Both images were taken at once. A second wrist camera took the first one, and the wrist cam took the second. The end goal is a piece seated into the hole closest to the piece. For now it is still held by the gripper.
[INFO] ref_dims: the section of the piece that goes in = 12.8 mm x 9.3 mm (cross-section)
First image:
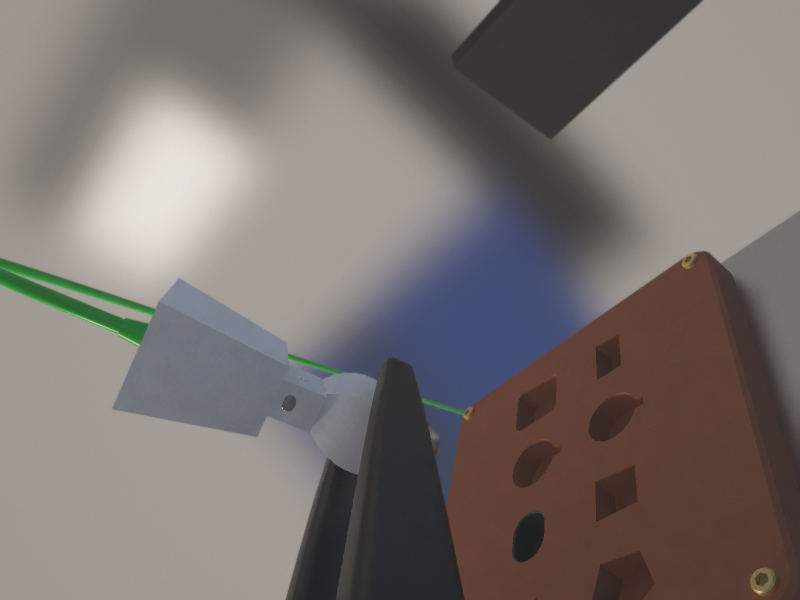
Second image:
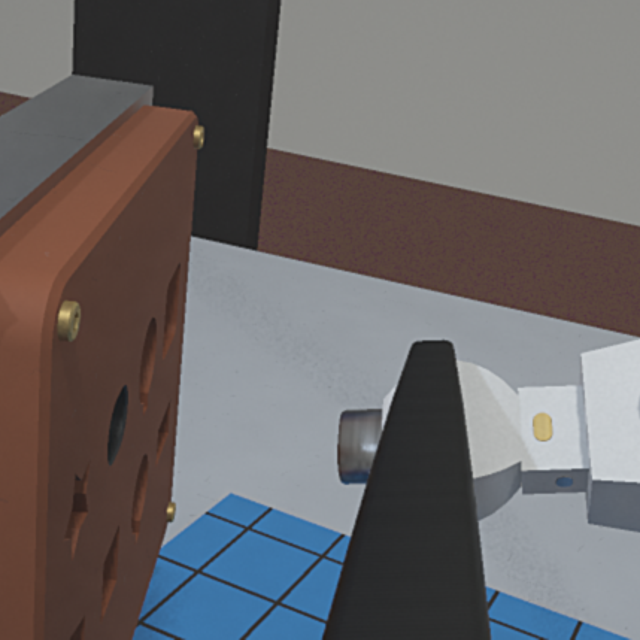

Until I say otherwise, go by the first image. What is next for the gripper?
Swing the piece's rear end 13° toward the top of the picture and 3° nearer to the camera, pivoting on its leading end. Roll it 34° clockwise, as seen from its rear end. Move the piece 0.30 cm toward the bottom of the picture and 0.05 cm nearer to the camera. Then push it straight in.

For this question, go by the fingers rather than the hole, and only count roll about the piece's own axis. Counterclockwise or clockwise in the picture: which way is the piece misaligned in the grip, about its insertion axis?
counterclockwise

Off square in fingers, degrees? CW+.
-22°

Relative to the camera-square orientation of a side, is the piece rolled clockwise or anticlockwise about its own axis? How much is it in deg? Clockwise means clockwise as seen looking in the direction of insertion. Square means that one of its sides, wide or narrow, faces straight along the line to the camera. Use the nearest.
Clockwise, 15°
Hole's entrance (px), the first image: (528, 535)
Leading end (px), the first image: (428, 449)
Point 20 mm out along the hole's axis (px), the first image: (470, 494)
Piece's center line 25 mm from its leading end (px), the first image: (335, 411)
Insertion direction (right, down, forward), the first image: [0.76, 0.59, 0.27]
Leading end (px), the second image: (342, 447)
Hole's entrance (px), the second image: (118, 424)
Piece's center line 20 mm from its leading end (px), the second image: (460, 442)
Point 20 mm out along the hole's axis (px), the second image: (245, 436)
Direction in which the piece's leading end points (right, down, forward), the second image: [-1.00, 0.04, 0.02]
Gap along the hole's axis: 3.59 cm
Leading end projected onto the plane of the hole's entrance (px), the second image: (121, 427)
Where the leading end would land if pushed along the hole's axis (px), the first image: (533, 525)
